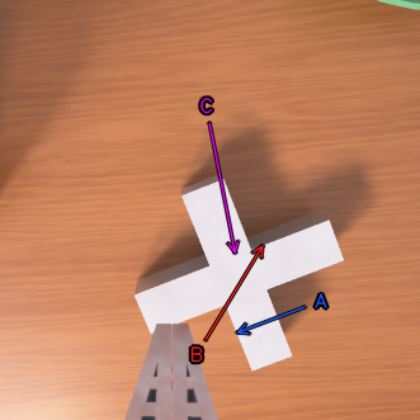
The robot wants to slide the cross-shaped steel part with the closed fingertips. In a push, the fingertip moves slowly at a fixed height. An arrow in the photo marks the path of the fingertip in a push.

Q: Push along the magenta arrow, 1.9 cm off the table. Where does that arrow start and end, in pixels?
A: From [209, 122] to [234, 252]

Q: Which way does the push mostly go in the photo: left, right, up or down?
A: down

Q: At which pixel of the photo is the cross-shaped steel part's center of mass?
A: [235, 270]

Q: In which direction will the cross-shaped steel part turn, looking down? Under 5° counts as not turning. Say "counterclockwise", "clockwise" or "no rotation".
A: no rotation
